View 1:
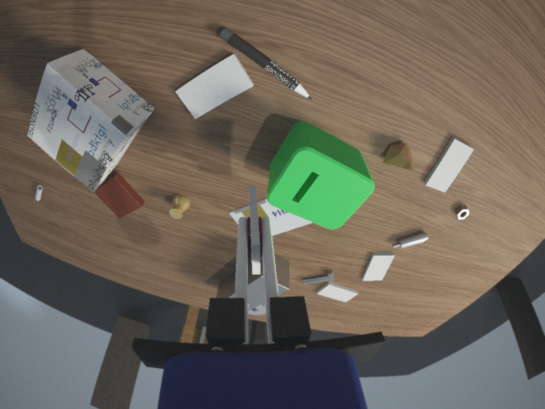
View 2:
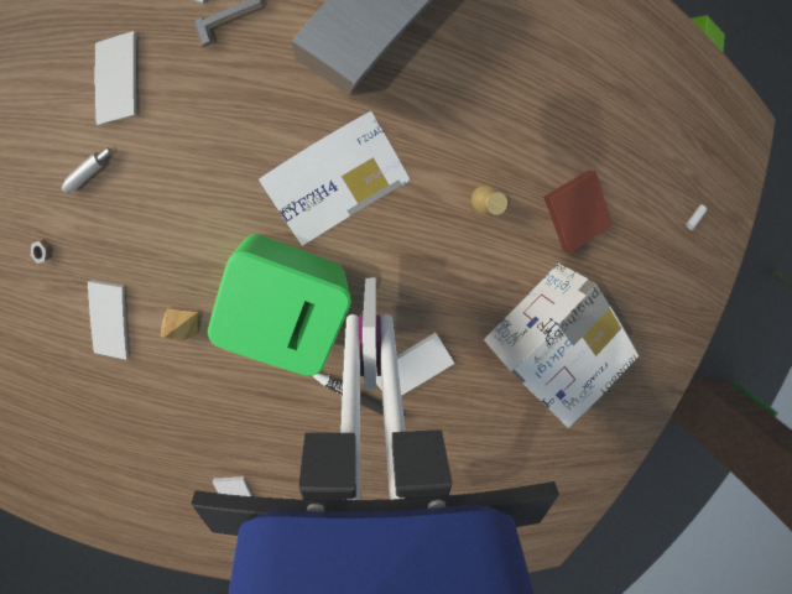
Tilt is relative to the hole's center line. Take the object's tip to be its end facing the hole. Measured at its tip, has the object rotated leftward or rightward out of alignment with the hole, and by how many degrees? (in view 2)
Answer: Rightward, 8°
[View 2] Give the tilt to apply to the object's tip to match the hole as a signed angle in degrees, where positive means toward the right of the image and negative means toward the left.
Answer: -8°
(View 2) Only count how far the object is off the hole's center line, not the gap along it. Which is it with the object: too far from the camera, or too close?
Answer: Too close to the camera, 11.0 mm.
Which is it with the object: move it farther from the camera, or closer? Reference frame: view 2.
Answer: Move it farther from the camera, 11.0 mm.
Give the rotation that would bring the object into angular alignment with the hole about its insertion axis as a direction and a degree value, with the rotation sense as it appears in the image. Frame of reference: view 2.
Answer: clockwise 24 deg
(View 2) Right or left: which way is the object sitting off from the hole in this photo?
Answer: right
